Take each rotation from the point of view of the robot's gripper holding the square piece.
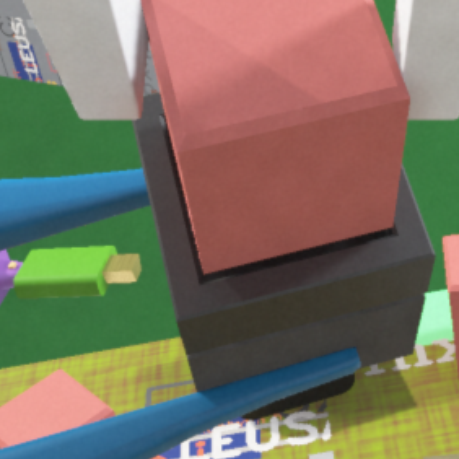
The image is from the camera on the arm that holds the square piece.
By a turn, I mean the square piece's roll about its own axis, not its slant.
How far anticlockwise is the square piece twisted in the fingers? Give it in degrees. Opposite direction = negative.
15
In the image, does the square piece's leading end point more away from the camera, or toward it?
Away
